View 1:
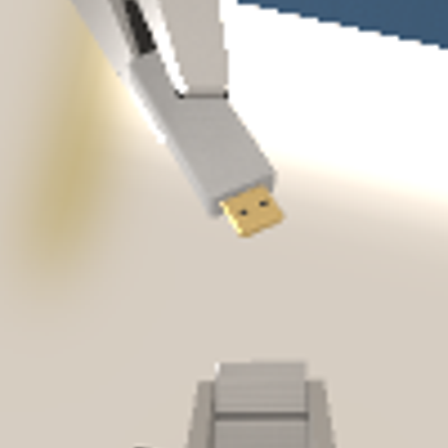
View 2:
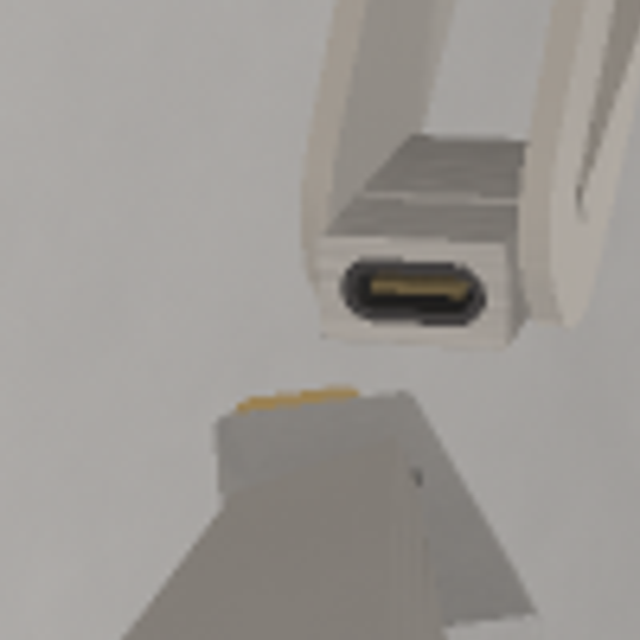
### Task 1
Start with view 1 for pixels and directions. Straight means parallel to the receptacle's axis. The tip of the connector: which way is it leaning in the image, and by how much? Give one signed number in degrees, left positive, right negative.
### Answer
-28°

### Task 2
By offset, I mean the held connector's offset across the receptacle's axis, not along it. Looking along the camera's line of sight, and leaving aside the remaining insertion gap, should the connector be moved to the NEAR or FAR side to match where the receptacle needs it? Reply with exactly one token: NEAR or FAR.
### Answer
FAR

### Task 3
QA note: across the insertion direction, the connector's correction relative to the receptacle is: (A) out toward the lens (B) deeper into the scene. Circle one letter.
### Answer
B
